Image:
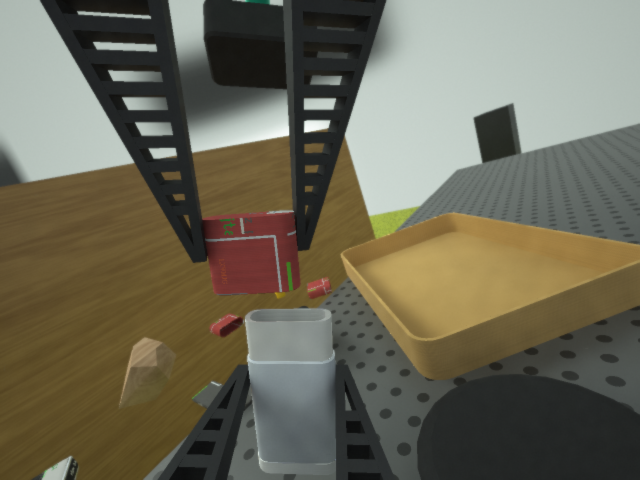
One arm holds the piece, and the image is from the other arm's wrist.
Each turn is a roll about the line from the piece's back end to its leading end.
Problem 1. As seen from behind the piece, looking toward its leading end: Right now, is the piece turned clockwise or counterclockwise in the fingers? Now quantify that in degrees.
Clockwise, 16°

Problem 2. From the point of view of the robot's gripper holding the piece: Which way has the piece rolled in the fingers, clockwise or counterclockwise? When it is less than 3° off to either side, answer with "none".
Clockwise

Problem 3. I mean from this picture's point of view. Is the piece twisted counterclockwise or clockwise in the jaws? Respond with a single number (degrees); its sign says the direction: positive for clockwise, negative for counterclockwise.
16

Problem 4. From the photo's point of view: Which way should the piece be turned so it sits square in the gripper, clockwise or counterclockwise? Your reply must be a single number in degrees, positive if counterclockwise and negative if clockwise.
16
